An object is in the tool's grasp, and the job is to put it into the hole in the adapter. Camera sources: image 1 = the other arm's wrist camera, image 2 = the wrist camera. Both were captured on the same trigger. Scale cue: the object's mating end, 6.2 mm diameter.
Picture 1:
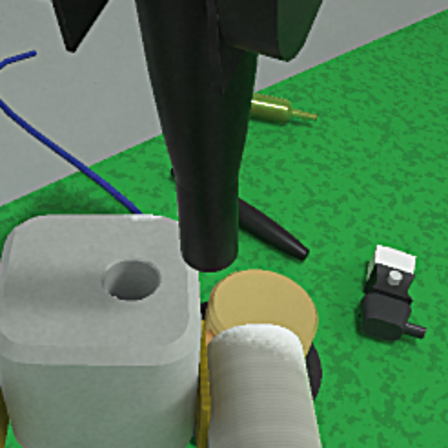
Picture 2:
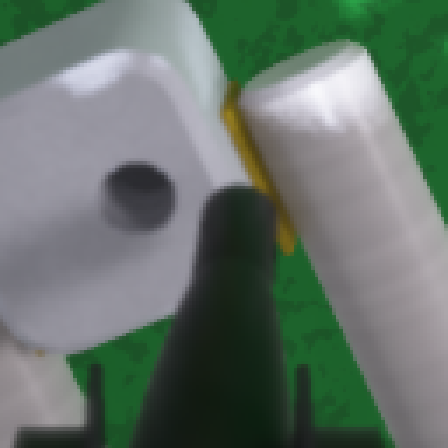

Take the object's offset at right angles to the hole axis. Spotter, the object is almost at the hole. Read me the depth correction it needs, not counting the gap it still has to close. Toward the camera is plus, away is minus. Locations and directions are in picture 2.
-2.5 mm

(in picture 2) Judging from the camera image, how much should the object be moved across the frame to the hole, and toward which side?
8.6 mm toward the left

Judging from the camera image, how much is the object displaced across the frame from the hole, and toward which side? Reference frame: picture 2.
8.6 mm toward the right

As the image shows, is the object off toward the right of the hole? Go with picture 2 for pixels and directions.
Yes

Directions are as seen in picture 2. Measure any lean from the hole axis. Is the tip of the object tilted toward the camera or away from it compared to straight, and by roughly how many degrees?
Toward the camera, 6°
